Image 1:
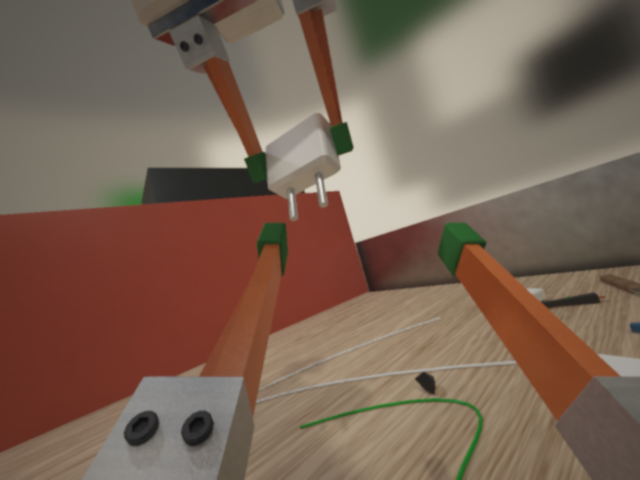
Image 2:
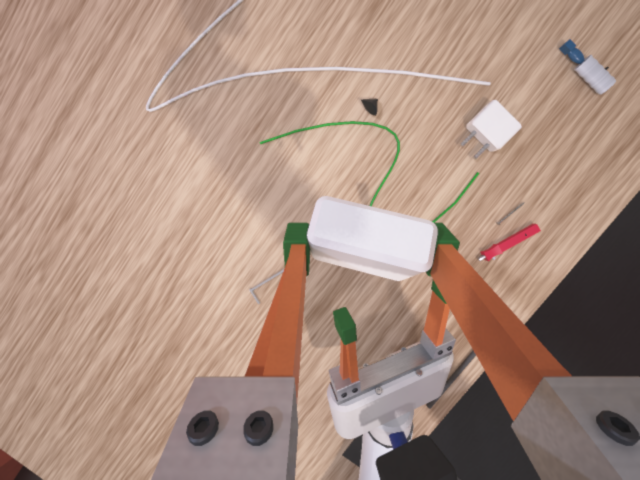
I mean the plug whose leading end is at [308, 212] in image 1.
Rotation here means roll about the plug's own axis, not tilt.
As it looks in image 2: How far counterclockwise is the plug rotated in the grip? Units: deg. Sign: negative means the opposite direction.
-14.9
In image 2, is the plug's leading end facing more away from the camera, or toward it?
Away
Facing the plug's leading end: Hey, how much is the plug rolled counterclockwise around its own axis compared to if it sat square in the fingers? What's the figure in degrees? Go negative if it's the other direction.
14.9
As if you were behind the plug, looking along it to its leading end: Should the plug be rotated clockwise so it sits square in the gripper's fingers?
No
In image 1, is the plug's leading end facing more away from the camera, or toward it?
Toward
